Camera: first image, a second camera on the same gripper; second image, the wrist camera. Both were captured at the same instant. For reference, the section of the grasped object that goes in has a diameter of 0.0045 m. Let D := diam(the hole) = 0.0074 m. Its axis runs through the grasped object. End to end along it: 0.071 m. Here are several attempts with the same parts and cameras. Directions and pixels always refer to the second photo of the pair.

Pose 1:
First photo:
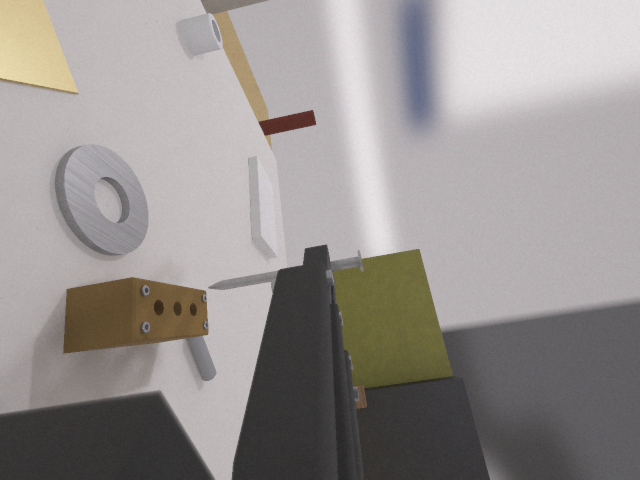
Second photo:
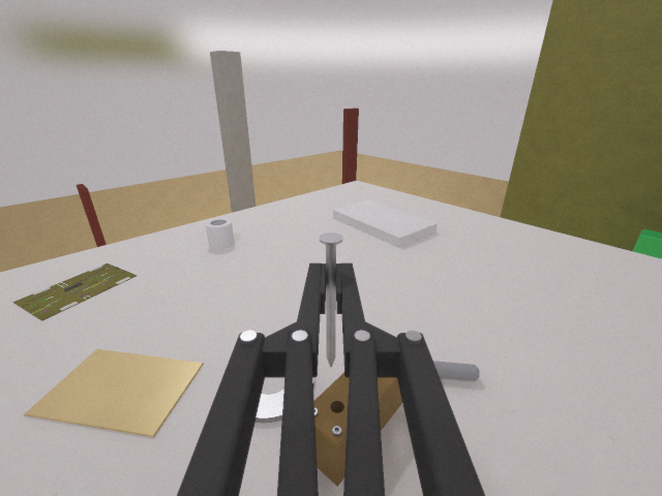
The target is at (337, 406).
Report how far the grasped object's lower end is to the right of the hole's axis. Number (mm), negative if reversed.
-3.4
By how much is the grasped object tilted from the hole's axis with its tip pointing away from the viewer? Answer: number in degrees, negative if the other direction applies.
0.0
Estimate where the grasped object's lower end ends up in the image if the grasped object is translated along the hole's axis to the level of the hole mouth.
(330, 399)

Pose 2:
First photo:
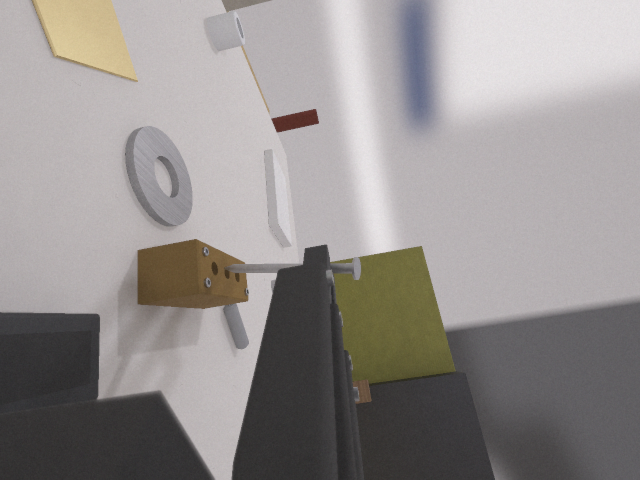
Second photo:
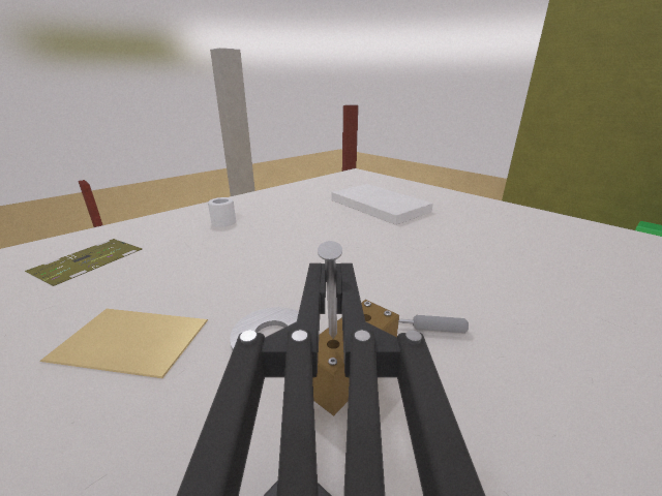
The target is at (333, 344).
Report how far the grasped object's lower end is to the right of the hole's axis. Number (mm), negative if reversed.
0.0
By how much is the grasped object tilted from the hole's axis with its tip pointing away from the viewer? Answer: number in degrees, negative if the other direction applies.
20.4
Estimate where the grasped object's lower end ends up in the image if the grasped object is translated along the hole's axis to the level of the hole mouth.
(333, 346)
